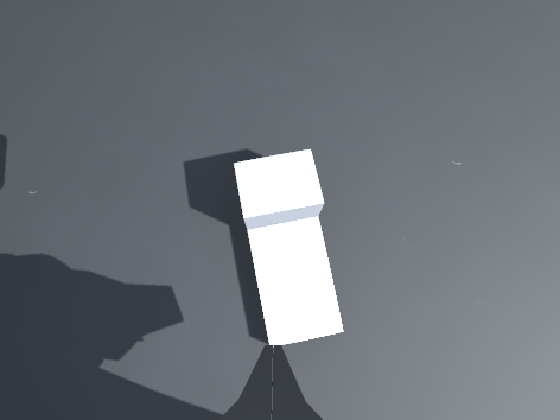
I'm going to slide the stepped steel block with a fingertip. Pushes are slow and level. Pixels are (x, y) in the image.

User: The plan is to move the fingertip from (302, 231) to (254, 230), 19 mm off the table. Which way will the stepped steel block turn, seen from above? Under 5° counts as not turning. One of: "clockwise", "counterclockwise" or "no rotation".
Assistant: no rotation
